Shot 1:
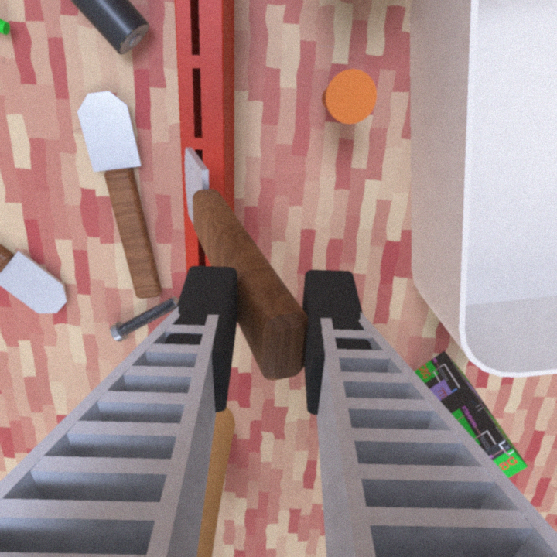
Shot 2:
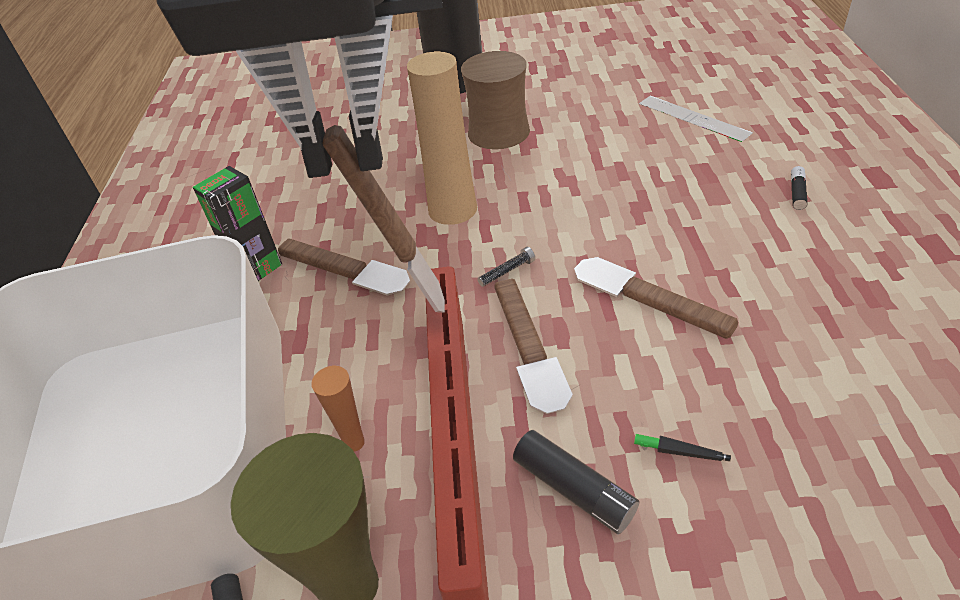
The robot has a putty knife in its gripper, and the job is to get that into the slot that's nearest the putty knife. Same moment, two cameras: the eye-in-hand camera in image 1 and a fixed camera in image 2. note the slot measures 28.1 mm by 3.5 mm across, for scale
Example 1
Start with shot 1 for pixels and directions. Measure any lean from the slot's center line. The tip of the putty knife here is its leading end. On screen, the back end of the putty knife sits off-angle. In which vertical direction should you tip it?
Up
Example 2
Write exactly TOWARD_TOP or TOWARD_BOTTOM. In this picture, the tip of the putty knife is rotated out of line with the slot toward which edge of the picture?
TOWARD_TOP
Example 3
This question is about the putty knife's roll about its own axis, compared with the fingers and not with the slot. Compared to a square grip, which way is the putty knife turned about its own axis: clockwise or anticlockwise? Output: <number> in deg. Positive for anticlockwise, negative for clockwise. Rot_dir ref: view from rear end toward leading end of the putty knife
-1.3
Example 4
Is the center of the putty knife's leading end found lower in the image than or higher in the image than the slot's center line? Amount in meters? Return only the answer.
higher, 0.0058 m
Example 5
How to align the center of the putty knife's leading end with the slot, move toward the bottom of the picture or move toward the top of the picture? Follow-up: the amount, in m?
down, 0.0058 m
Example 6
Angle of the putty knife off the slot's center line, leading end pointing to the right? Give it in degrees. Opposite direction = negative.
-19.2
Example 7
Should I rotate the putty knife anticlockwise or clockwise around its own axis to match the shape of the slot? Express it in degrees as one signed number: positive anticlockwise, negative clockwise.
0.0
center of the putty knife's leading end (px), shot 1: [186, 176]
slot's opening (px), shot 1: [199, 181]
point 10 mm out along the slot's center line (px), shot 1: [195, 185]
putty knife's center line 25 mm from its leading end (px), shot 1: [198, 196]
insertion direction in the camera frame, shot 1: [-0.01, -0.37, 0.93]
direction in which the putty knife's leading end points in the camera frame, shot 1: [-0.34, -0.48, 0.81]
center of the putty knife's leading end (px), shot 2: [443, 306]
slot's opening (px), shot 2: [445, 326]
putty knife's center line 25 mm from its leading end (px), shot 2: [422, 274]
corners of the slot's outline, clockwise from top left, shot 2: [441, 310], [447, 309], [450, 344], [444, 344]
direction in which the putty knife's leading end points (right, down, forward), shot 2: [0.43, 0.70, 0.56]
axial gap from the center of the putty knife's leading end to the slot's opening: 0.0232 m
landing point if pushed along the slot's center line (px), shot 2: [448, 333]
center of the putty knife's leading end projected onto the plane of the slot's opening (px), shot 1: [196, 168]
